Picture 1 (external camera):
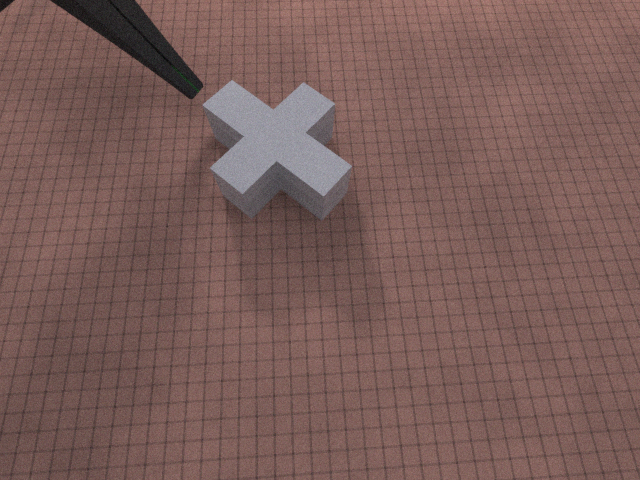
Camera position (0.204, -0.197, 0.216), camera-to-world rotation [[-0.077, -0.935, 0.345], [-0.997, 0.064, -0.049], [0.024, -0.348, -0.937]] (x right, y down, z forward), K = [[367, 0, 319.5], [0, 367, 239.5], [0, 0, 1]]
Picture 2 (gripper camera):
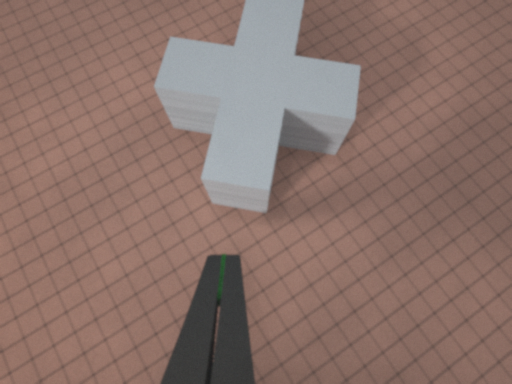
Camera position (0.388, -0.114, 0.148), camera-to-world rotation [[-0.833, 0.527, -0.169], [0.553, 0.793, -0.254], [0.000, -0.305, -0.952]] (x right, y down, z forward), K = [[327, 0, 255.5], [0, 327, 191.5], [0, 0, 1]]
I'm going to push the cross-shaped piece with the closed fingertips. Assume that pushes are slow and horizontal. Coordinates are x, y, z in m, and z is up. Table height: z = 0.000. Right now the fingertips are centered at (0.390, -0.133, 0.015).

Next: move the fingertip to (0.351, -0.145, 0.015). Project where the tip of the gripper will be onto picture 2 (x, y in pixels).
(285, 183)

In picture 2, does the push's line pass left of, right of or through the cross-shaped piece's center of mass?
Right of it

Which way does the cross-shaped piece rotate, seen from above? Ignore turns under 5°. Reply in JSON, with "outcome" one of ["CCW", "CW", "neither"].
{"outcome": "CCW"}
